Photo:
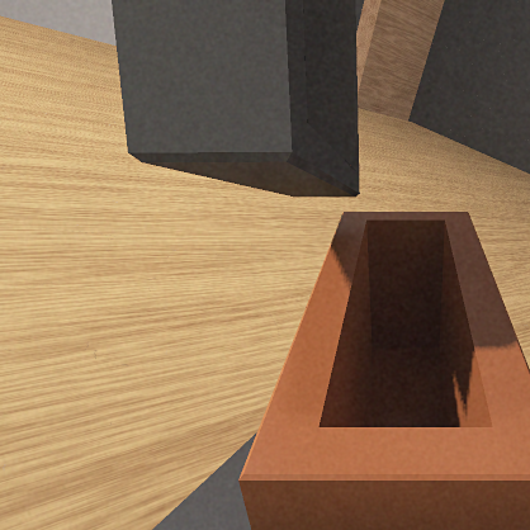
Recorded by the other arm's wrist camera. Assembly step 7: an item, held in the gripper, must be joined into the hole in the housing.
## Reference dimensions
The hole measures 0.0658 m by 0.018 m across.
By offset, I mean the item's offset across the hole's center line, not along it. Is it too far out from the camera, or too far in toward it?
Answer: Too far out from the camera, 9 mm.
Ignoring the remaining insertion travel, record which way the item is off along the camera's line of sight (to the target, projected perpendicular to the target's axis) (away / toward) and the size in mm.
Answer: Away, 9 mm
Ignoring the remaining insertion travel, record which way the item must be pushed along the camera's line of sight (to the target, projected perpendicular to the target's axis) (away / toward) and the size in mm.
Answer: Toward, 9 mm
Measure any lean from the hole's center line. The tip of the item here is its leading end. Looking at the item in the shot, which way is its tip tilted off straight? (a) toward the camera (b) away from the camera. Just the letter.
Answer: a
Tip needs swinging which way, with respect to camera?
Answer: Away from the camera.
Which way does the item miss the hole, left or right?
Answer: left
